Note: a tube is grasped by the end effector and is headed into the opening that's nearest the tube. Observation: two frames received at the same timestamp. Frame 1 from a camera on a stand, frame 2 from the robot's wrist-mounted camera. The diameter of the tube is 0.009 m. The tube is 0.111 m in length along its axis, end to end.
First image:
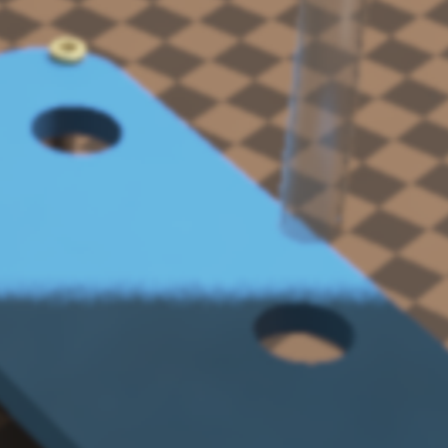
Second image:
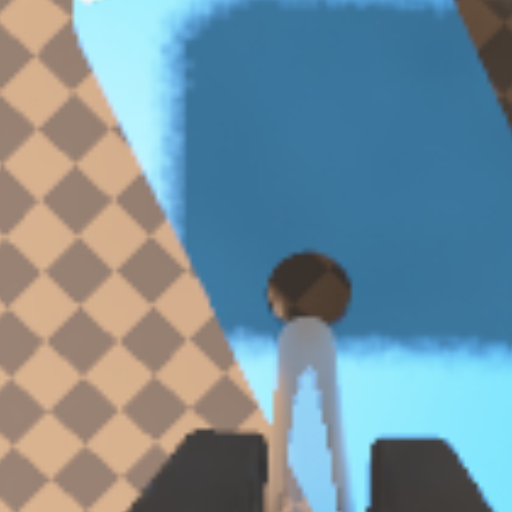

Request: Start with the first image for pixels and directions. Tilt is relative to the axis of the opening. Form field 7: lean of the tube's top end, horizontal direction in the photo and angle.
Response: Left, 2°

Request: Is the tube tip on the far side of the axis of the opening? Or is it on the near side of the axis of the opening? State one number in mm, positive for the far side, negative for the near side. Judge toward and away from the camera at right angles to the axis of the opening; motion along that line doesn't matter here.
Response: 5.8

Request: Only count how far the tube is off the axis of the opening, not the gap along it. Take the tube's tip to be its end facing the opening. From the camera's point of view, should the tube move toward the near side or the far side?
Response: Toward the near side.

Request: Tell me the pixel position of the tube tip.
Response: (310, 227)

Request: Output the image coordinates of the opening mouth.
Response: (304, 331)

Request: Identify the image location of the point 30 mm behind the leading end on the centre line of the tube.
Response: (330, 41)

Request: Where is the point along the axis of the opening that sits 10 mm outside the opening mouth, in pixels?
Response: (312, 274)

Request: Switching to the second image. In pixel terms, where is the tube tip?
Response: (306, 344)

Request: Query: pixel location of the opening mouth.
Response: (309, 293)

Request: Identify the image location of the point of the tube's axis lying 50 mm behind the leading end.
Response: (308, 441)

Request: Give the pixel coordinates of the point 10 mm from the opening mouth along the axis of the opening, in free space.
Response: (308, 303)

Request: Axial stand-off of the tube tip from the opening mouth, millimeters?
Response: 14.1 mm

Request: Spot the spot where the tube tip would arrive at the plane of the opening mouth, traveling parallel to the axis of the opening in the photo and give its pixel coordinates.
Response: (307, 327)

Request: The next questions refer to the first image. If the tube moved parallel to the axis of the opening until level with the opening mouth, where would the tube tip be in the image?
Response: (298, 307)
